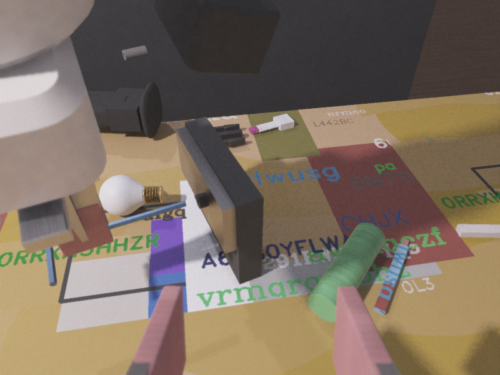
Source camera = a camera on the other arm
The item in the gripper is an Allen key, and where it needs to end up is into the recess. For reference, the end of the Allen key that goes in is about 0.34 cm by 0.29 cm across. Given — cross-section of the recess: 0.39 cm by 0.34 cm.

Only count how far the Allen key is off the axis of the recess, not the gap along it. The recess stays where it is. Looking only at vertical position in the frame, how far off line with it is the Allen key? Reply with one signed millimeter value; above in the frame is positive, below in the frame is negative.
+1.1 mm
